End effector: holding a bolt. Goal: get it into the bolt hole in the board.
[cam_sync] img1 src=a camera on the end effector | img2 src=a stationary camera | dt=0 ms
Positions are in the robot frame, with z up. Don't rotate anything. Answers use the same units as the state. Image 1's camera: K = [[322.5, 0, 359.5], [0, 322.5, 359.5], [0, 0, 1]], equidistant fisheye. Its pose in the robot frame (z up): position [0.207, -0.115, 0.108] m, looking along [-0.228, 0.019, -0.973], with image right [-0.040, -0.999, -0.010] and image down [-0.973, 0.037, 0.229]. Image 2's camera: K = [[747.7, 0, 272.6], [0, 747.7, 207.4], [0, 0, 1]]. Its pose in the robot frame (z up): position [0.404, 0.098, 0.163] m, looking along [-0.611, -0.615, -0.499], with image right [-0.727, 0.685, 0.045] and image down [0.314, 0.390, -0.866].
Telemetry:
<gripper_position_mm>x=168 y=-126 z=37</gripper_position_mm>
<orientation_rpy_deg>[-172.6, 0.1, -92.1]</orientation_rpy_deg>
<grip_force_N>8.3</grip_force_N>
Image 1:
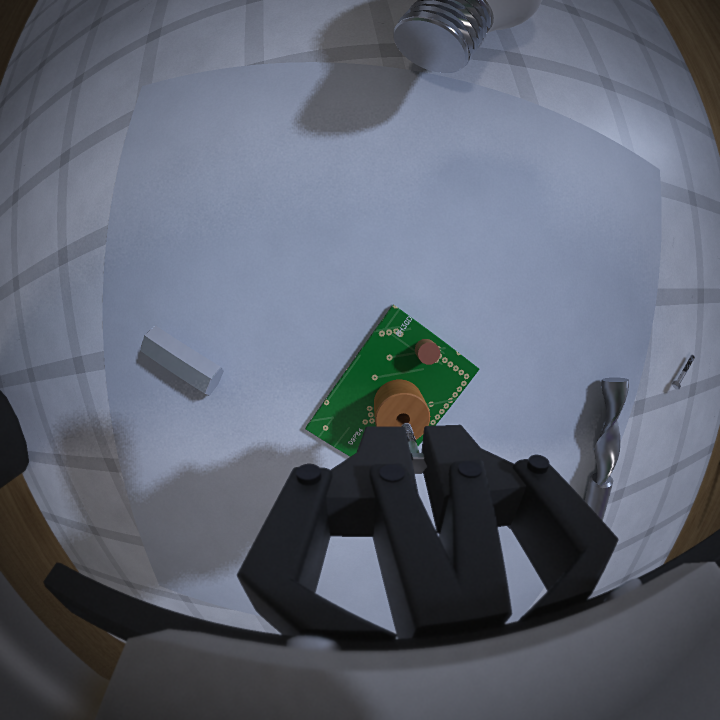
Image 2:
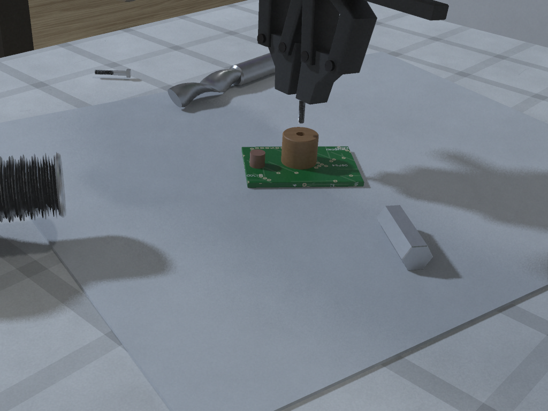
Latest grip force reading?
8.3 N
